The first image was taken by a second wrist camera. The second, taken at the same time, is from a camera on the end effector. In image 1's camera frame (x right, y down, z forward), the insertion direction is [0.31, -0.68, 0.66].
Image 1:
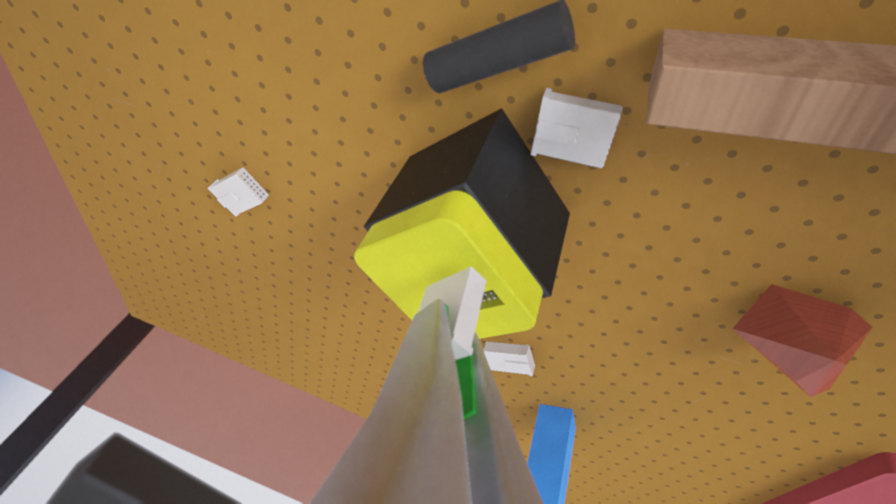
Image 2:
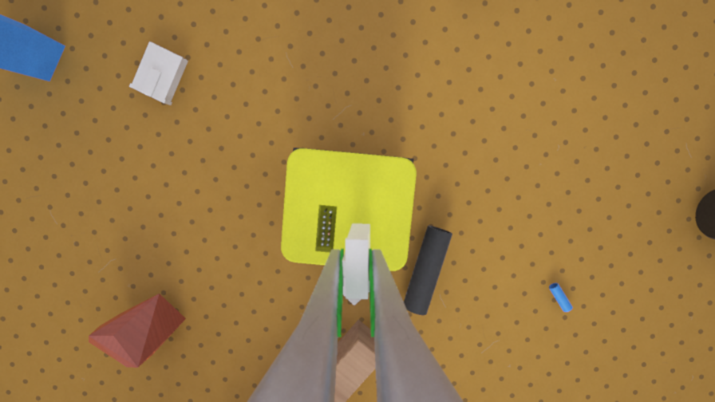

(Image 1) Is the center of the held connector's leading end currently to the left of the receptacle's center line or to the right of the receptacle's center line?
left
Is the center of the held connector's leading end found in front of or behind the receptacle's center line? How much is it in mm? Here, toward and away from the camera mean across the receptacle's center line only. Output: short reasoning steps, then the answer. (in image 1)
Leading end at (455, 283), receptacle at (475, 302)
Gap along the axis ≈ 6.4 mm
Pushed straight in, it lands at (461, 269)
Its miss has a component of 25.7 px toward the viewer
Scale that way ≈ 1.77 px/mm
Offset = 25.7 / 1.77 = 14.5 mm
=> in front, 14.5 mm
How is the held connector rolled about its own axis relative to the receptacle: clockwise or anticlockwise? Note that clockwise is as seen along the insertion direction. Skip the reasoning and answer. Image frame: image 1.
anticlockwise
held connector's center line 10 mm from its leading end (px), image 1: (448, 306)
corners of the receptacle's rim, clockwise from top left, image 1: (446, 300), (492, 289), (505, 304), (459, 314)
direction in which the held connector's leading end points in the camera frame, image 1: [0.22, -0.70, 0.68]
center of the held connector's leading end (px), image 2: (361, 247)
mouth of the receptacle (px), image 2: (326, 228)
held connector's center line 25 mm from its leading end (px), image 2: (357, 266)
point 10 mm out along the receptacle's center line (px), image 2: (324, 233)
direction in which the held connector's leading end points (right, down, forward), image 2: [0.06, -0.17, 0.98]
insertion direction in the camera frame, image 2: [0.00, -0.10, 1.00]
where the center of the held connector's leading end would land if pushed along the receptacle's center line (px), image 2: (360, 243)
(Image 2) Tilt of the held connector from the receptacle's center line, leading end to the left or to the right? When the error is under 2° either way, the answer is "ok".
right
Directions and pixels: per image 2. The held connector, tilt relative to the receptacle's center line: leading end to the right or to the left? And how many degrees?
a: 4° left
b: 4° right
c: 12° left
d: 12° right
b
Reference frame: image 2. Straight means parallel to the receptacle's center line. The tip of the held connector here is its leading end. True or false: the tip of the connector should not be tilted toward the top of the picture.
True
